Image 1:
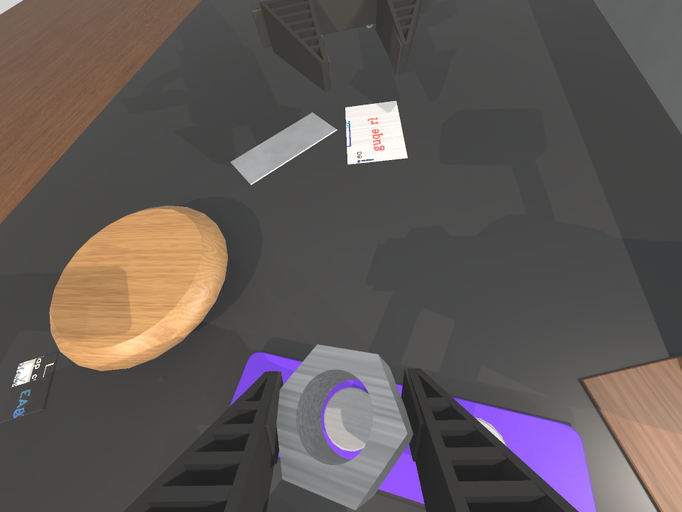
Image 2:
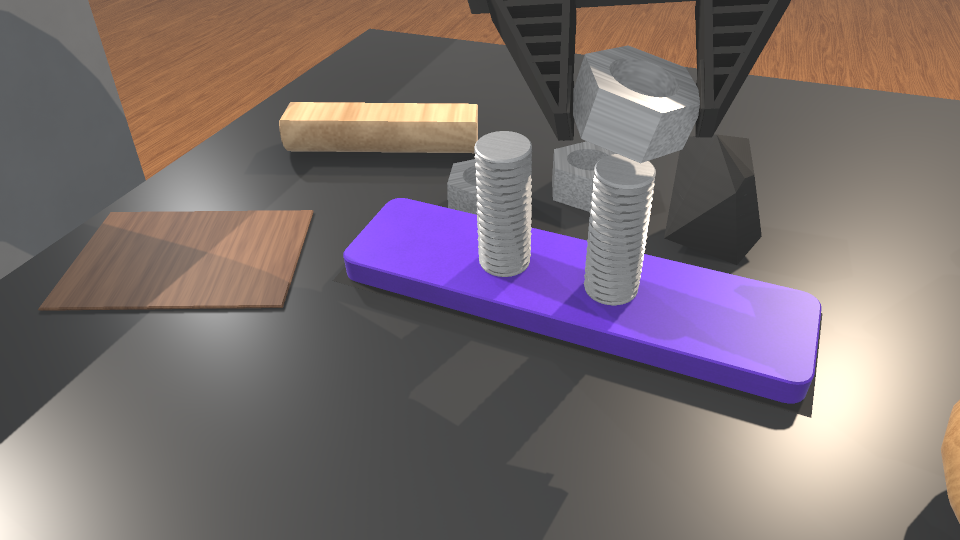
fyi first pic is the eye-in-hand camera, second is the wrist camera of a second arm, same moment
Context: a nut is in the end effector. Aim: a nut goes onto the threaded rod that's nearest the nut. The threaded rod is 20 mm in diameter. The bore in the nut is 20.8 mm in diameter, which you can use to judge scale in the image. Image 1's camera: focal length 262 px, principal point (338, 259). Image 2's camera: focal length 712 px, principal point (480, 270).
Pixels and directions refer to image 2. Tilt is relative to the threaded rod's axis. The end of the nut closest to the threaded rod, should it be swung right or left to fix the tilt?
It should be swung right.
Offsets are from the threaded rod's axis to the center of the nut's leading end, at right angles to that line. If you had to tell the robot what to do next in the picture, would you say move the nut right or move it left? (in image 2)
I'd say move it right.
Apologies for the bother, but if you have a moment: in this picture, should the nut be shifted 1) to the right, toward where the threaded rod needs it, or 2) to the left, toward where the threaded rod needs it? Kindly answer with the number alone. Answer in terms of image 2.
1
